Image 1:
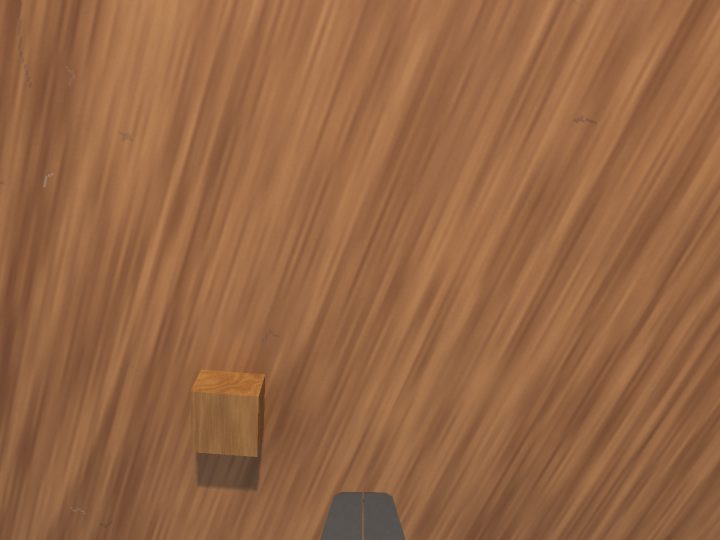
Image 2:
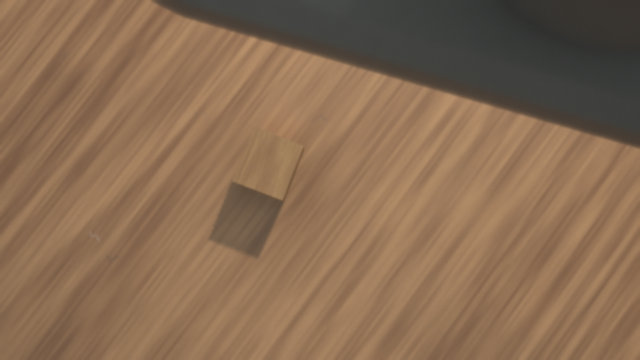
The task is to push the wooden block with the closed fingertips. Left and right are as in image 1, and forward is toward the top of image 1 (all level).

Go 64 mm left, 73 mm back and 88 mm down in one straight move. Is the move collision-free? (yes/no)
yes
